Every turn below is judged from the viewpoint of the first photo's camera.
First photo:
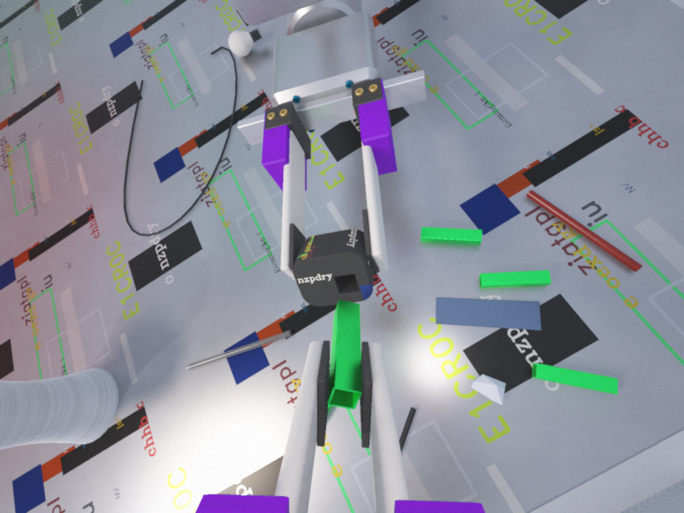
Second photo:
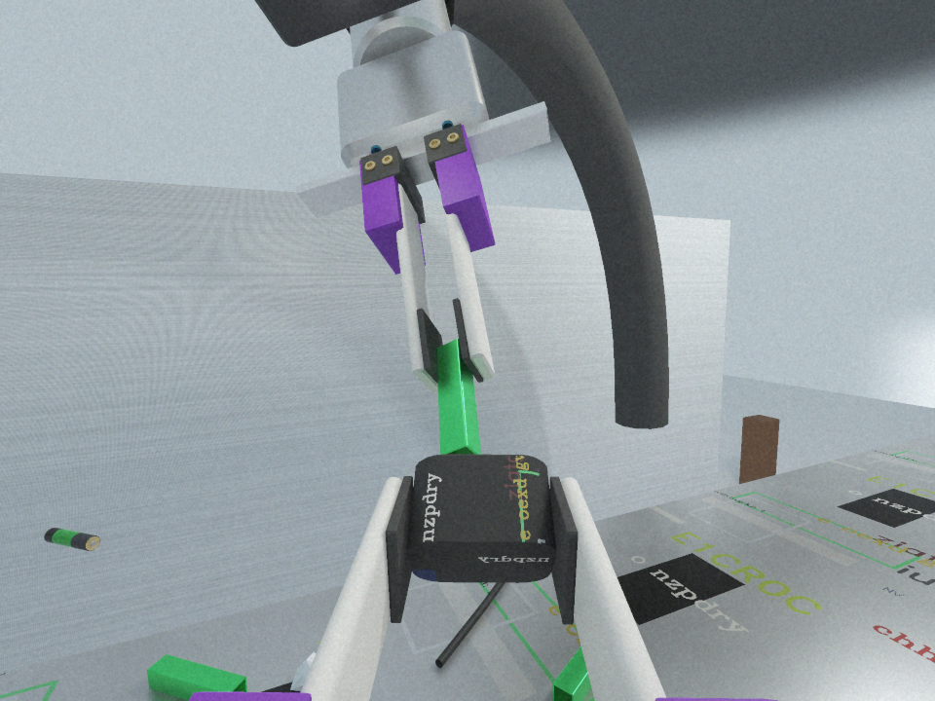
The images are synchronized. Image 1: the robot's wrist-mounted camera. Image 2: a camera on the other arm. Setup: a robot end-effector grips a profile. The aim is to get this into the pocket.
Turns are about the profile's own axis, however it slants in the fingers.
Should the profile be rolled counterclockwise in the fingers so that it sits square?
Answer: yes
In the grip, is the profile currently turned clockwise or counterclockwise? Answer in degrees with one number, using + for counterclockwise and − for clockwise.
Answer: -13.5
